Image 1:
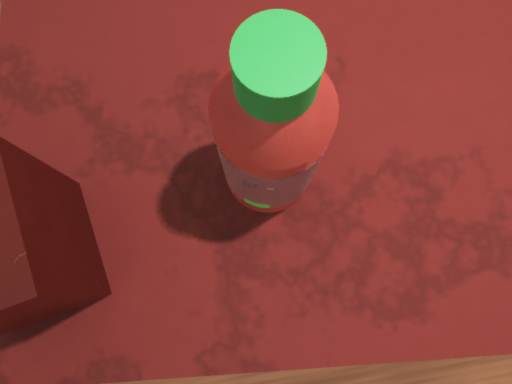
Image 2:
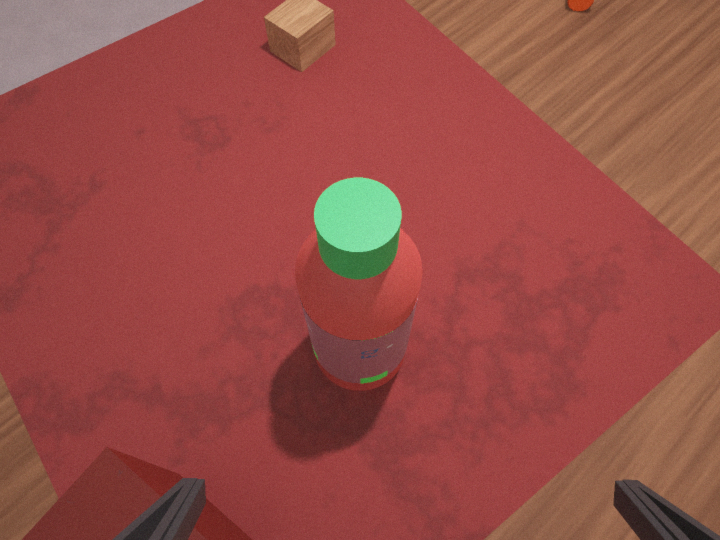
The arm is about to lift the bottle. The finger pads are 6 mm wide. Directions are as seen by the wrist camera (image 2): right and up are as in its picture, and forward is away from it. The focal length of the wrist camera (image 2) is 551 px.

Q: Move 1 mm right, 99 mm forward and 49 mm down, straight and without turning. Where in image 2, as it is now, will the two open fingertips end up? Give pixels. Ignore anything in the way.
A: [276, 514] and [500, 515]

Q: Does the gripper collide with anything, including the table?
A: Yes
